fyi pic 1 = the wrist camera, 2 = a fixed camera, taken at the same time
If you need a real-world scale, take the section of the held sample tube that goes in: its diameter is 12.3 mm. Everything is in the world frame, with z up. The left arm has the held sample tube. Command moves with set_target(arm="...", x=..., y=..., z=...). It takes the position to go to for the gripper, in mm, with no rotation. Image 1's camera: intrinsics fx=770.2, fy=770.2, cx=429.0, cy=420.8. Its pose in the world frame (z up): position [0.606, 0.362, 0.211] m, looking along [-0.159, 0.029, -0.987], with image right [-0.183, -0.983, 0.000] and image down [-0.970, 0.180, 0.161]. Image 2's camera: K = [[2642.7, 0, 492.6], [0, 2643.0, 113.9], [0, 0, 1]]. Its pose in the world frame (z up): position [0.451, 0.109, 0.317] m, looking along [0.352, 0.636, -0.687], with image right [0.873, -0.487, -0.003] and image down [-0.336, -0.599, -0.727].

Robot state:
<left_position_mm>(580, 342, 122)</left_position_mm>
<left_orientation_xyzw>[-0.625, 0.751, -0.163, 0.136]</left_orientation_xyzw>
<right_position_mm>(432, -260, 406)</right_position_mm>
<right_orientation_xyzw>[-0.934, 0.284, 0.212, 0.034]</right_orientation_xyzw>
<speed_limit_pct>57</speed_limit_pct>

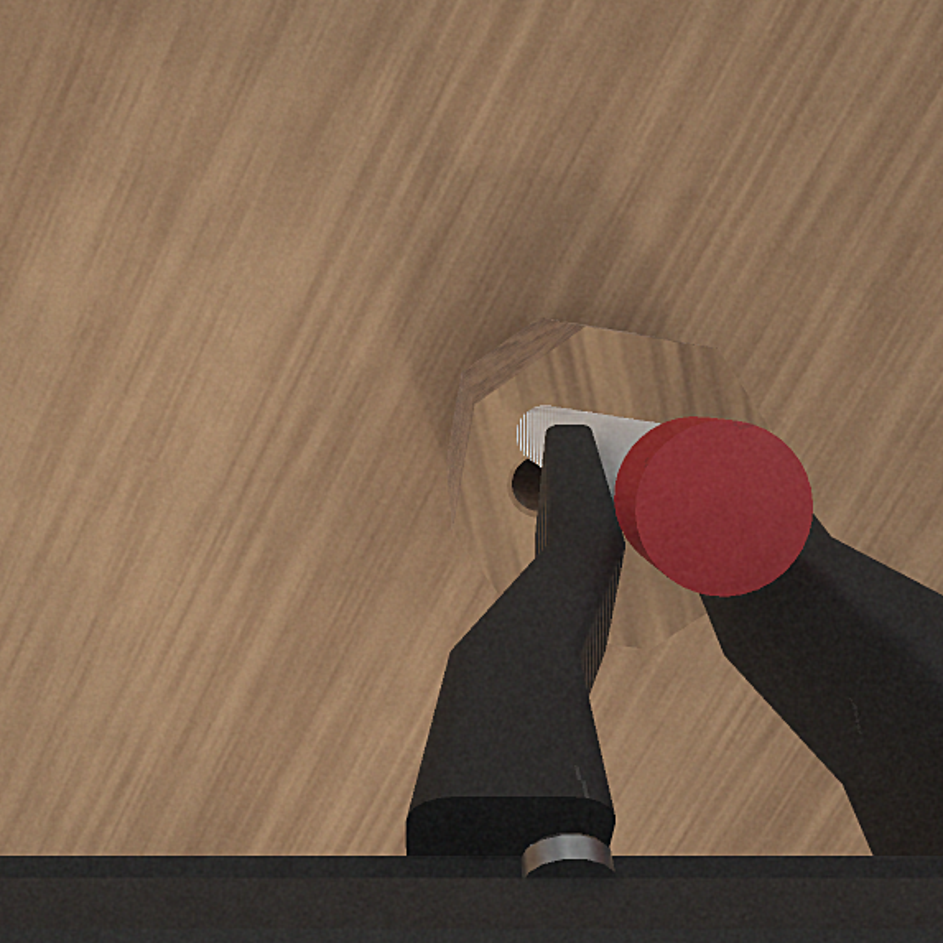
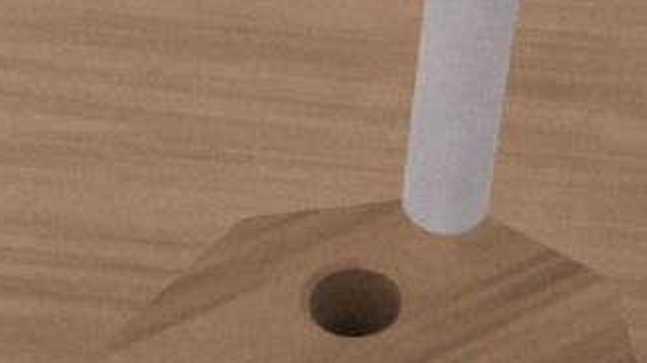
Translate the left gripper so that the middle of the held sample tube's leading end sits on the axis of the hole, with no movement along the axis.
set_target(arm="left", x=566, y=343, z=122)
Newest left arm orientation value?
[-0.625, 0.751, -0.163, 0.136]
